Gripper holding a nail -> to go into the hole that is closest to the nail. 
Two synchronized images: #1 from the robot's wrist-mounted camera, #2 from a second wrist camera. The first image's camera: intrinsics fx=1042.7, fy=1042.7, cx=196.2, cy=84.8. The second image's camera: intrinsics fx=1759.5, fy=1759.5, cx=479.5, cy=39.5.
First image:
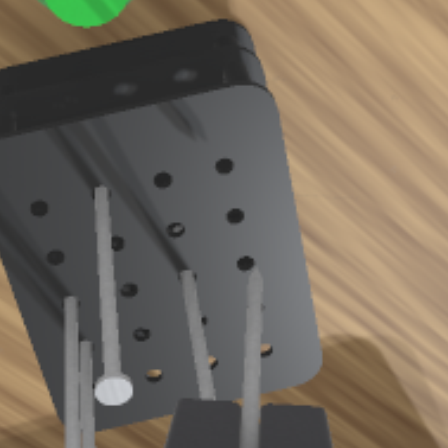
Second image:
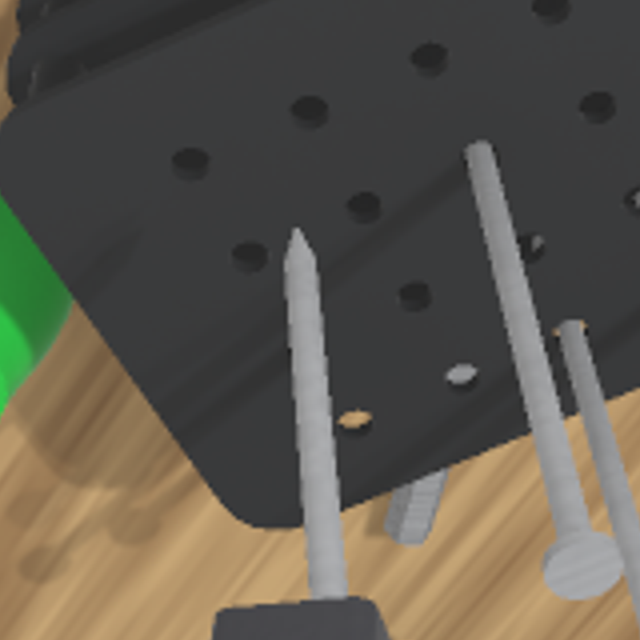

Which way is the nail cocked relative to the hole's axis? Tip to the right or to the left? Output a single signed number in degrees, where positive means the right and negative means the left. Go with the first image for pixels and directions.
10
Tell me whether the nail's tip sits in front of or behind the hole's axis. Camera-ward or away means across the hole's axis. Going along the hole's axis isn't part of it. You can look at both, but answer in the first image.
in front
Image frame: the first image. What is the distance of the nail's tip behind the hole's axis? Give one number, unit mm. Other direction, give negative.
-1.5
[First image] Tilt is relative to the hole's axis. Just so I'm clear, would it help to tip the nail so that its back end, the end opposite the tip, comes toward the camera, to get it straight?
No
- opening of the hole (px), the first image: [235, 216]
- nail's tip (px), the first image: [256, 267]
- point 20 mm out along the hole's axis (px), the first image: [252, 283]
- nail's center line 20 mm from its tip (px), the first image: [253, 344]
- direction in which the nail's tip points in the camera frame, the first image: [0.07, -0.44, 0.89]
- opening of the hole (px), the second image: [309, 112]
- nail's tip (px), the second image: [297, 228]
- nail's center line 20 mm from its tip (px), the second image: [315, 435]
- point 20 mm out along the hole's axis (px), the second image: [323, 248]
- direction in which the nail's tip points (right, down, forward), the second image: [-0.14, -0.65, 0.75]
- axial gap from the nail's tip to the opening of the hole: 17.8 mm
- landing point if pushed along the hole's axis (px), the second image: [287, 109]
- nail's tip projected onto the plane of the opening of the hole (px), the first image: [240, 208]
